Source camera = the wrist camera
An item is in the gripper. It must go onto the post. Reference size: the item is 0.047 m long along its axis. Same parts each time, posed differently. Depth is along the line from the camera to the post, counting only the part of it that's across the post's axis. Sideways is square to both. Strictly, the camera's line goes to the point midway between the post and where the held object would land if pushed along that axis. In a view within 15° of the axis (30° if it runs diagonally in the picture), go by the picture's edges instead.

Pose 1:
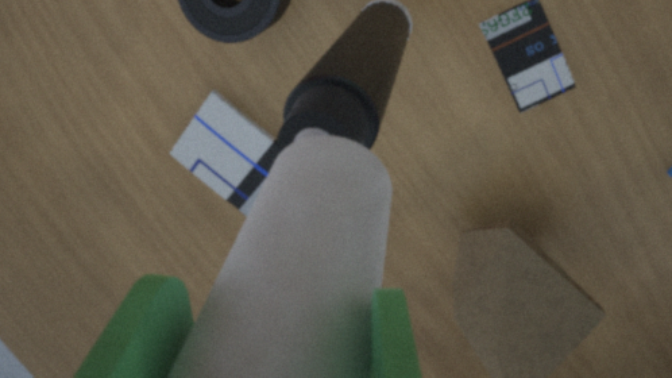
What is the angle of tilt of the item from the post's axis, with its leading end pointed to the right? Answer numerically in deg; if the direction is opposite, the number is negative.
-5
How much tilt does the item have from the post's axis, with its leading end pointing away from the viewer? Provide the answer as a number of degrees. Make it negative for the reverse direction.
-3
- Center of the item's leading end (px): (330, 187)
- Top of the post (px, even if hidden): (303, 168)

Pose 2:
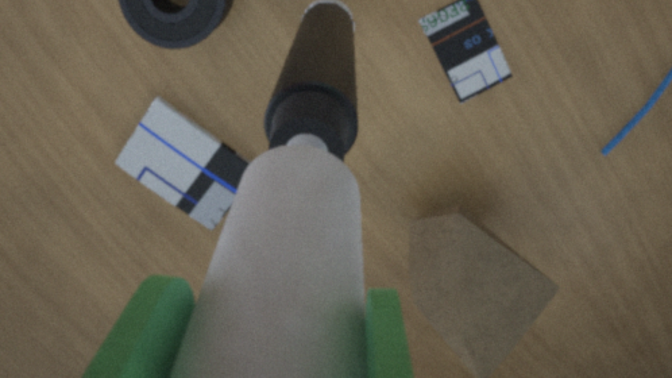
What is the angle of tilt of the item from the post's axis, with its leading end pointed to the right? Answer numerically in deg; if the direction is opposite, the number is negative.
0
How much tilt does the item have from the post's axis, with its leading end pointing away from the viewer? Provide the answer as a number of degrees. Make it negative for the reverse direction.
0
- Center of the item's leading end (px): (299, 197)
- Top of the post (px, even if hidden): (303, 174)
